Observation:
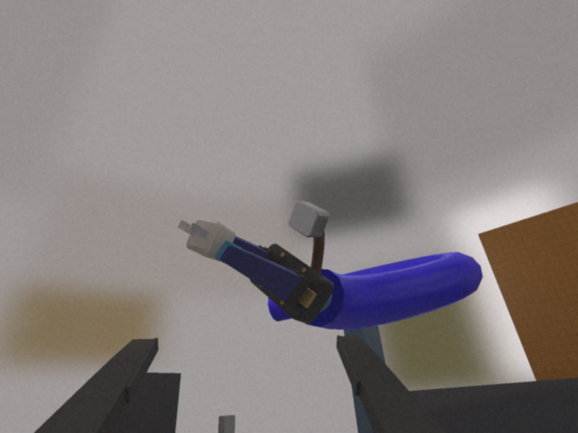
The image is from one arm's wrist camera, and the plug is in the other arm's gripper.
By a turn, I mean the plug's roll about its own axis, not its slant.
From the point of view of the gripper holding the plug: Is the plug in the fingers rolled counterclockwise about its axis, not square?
no

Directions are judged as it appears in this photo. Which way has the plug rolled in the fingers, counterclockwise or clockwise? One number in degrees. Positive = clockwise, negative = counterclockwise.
-18

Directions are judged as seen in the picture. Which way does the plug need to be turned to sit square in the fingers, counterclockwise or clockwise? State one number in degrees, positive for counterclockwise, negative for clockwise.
-18

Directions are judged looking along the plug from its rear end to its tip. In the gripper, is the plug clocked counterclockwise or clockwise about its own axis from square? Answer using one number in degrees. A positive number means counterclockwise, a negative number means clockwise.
-18
